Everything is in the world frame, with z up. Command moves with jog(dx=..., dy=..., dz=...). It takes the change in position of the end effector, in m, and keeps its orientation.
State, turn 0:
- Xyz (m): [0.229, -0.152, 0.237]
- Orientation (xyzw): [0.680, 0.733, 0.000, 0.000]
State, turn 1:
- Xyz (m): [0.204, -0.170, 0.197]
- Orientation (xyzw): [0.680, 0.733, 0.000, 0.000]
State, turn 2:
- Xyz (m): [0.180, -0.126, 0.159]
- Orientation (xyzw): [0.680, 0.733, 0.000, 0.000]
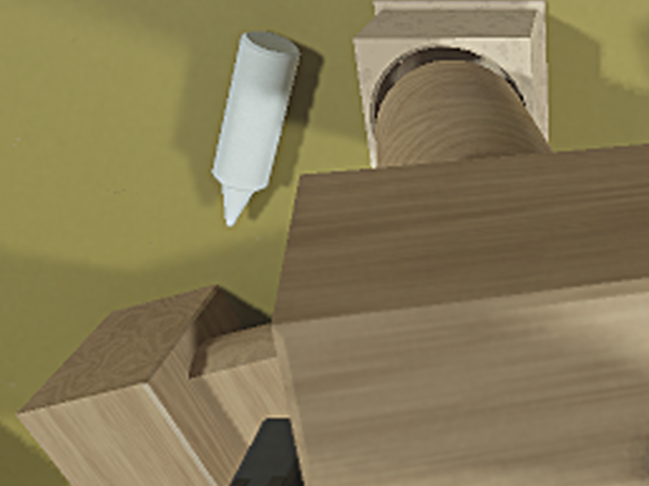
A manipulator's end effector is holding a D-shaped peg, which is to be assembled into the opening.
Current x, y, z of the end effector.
[0.180, -0.126, 0.159]
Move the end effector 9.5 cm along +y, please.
jog(dx=0.000, dy=0.095, dz=0.000)
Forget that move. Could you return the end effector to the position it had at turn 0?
jog(dx=0.049, dy=-0.026, dz=0.078)
